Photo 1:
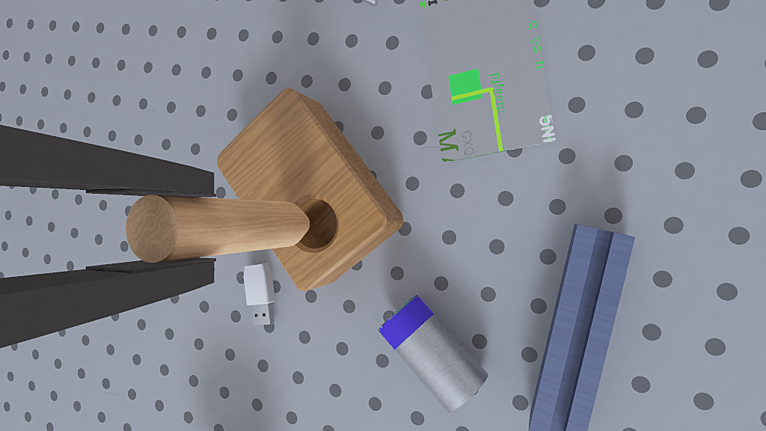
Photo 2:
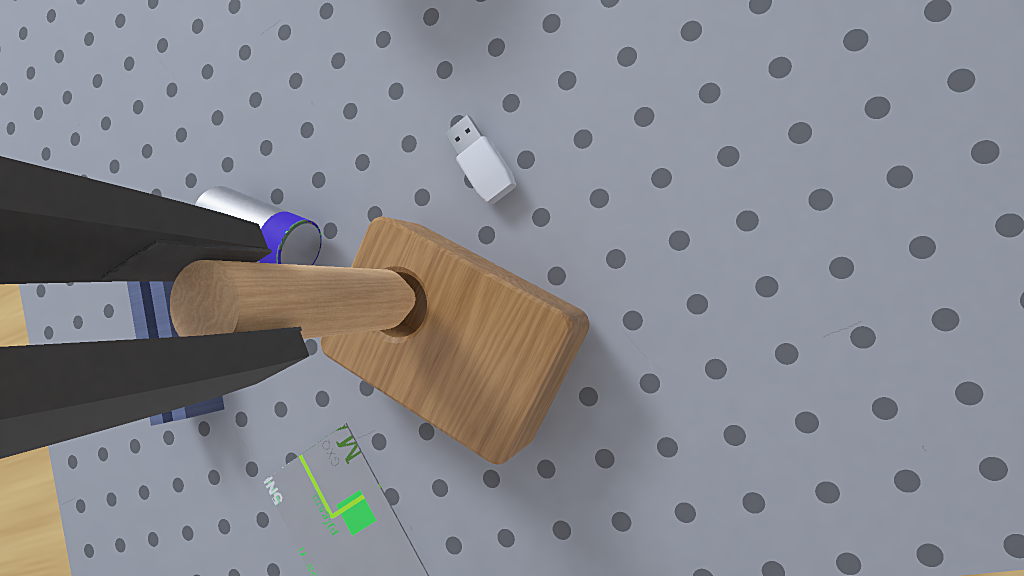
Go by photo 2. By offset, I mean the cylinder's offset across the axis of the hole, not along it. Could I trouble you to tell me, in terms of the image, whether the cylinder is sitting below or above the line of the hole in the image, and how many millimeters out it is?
Above, 2.1 mm
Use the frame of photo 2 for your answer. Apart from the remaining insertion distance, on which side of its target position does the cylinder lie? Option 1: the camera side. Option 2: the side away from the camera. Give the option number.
1
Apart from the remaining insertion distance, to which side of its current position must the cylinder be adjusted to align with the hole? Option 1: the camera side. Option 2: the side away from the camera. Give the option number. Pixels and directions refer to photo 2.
2
